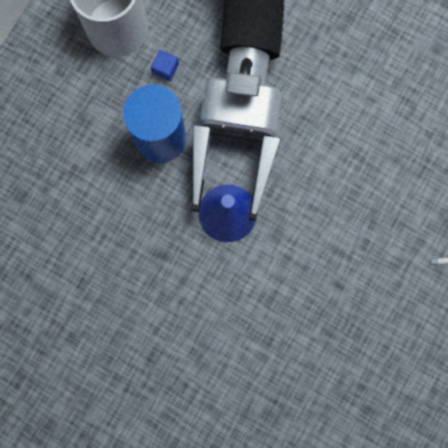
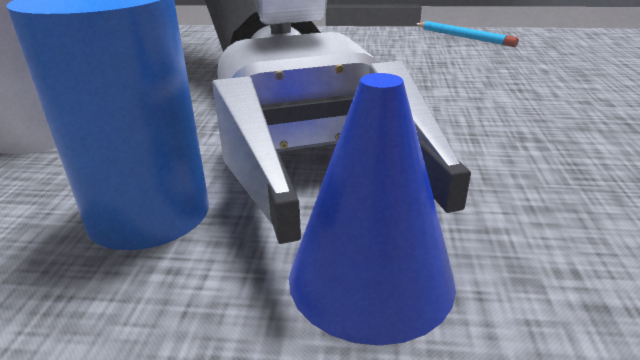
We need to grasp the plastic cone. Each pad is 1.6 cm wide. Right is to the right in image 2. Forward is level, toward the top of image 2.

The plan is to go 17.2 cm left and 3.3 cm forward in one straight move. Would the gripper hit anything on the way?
Yes
